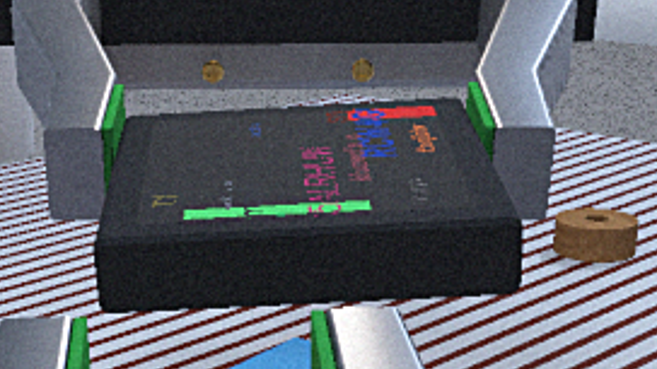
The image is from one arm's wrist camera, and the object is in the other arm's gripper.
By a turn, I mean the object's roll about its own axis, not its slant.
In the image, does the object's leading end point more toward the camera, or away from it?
toward

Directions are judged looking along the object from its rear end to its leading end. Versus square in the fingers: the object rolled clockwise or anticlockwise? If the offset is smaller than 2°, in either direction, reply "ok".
clockwise

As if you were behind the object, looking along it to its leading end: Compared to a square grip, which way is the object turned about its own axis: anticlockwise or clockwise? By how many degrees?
clockwise, 3°
